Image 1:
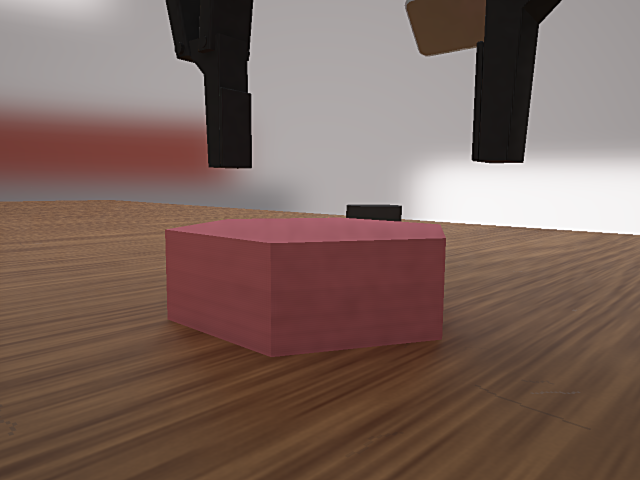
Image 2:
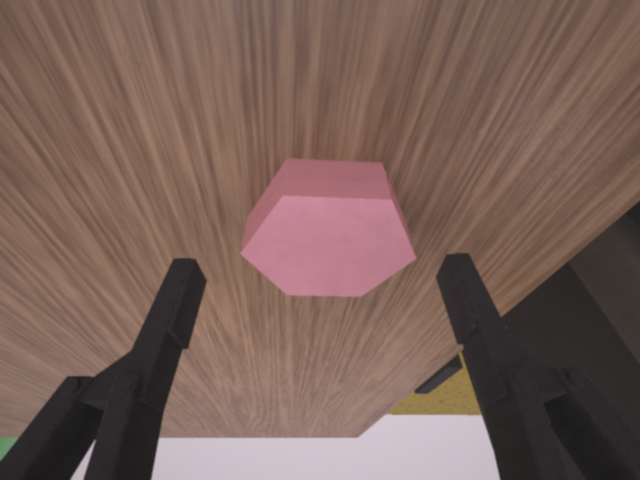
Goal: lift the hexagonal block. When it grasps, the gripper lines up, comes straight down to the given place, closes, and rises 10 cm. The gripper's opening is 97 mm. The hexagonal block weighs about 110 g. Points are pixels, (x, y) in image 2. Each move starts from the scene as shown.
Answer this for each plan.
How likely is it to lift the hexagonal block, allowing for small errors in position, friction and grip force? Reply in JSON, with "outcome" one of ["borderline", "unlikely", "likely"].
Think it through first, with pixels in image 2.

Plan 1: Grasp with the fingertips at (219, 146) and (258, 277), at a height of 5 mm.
Way in: clear.
The fingers overlap it by 20 mm from their tips.
They meet a corner or a slope.
That's too steep for friction to hold.
Answer: {"outcome": "unlikely"}

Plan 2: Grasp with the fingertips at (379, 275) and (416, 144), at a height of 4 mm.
Way in: clear.
The fingers overlap it by 22 mm from their tips.
They meet a corner or a slope.
That's too steep for friction to hold.
Answer: {"outcome": "unlikely"}

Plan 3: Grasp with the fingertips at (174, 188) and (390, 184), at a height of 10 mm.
Way in: a finger hits the hexagonal block at (396, 220).
Answer: {"outcome": "unlikely"}
